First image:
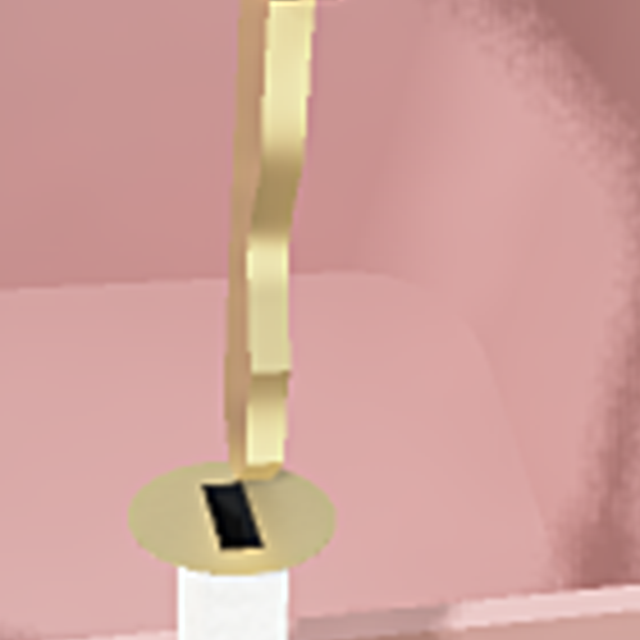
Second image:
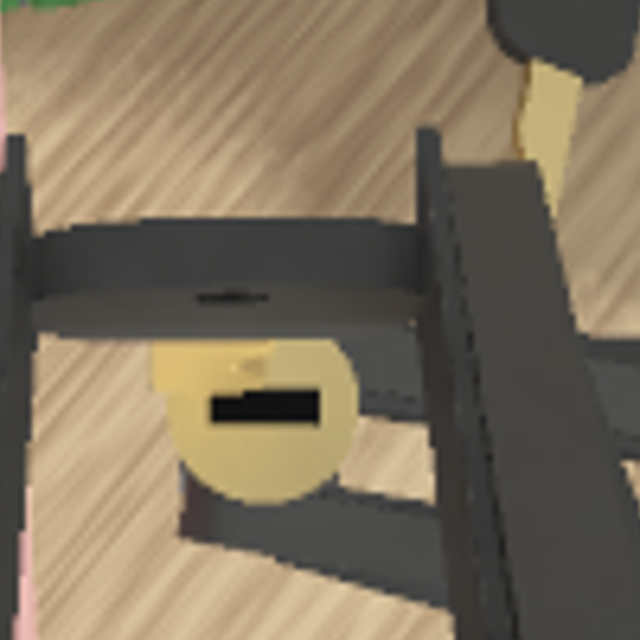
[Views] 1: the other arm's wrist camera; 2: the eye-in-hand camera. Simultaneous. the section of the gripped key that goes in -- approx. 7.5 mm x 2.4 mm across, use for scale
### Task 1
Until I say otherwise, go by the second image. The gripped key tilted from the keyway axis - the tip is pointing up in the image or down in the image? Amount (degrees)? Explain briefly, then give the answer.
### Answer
Tip at (205, 378)
50 mm back along its center line: (231, 259)
If it were straight, that would be at (193, 274)
The difference has a component of 15.0 px up in the image
At about 19.72 px/mm, that's 15.0 / 19.72 = 0.8 mm
Its back end leans asin(0.8 / 50) = 1° that way, so its tip points down in the image
=> 1° down
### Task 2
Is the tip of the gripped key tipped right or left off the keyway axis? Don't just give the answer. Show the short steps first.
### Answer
Tip at (205, 378)
50 mm back along its center line: (231, 259)
If it were straight, that would be at (193, 274)
The difference has a component of 37.9 px right
At about 19.96 px/mm, that's 37.9 / 19.96 = 1.9 mm
Its back end leans asin(1.9 / 50) = 2° that way, so its tip points left
=> left
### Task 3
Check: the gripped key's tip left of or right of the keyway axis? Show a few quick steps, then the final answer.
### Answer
Tip at (205, 378), keyway at (263, 407)
Gap along the axis ≈ 0.8 mm
Pushed straight in, it lands at (205, 379)
Its miss has a component of 58.1 px left
Scale that way ≈ 14.26 px/mm
Offset = 58.1 / 14.26 = 4.1 mm
=> left
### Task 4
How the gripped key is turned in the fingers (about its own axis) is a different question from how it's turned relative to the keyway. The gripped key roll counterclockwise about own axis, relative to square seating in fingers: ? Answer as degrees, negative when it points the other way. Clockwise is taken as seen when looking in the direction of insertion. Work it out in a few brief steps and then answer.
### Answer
Across its tip, its midline runs from (189, 378) to (221, 377)
Square in the fingers, that would run from (189, 378) to (221, 377)
So it's rolled about 0°
=> 0
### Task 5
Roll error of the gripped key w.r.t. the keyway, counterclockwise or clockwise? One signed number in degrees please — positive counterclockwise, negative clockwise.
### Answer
+2
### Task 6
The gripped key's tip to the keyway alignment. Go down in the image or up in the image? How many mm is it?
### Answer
2.0 mm down
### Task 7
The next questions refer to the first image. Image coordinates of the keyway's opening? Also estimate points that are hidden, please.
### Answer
(232, 516)
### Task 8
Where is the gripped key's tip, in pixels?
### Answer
(250, 470)
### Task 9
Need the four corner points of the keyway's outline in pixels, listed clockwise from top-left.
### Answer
(201, 485), (242, 482), (264, 548), (220, 552)
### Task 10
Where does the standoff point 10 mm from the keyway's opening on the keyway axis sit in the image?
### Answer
(235, 375)
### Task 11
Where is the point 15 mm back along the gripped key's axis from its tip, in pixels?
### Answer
(262, 258)
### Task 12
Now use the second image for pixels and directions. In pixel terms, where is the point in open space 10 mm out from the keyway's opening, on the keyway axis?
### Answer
(265, 393)
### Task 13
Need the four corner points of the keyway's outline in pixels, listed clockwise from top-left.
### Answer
(207, 386), (319, 387), (319, 427), (207, 426)
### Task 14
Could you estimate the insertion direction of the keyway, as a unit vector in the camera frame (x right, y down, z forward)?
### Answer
[-0.03, 0.13, 0.99]
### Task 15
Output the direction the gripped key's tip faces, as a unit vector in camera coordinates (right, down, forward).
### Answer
[-0.07, 0.14, 0.99]
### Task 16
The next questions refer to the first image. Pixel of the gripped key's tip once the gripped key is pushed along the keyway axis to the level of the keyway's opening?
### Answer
(250, 480)
